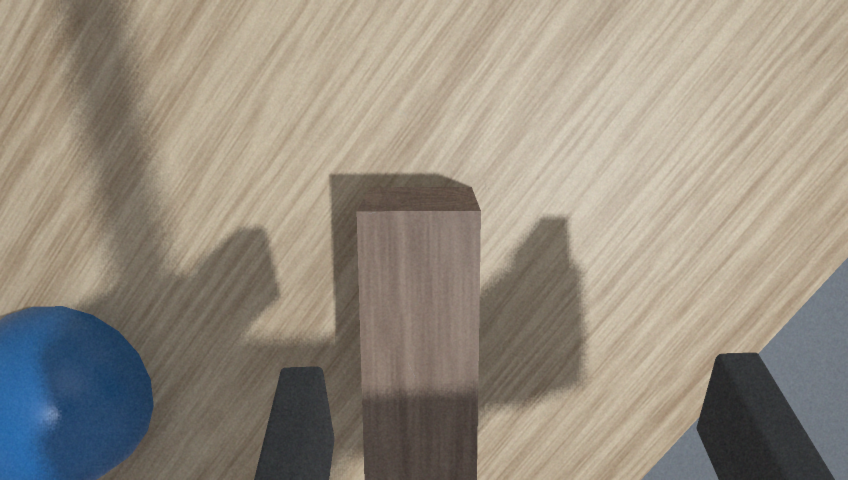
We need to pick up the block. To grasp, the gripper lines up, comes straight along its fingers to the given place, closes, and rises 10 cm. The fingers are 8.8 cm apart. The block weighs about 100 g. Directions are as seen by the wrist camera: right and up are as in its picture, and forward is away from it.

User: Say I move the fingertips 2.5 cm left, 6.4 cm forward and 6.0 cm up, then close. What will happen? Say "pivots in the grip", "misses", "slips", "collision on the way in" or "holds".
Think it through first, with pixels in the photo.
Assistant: Open fingertips: (280, 177) and (546, 167)
Their height above the table: 2.6 cm
Way in: clear.
The fingers overlap it by 2.6 cm from their tips.
Width at the pads: 3.6 cm
Once gripped, the pads press on it head-on.
Weight: about 100 g
Center of mass: (420, 329)
The pads can hold that.
Answer: holds
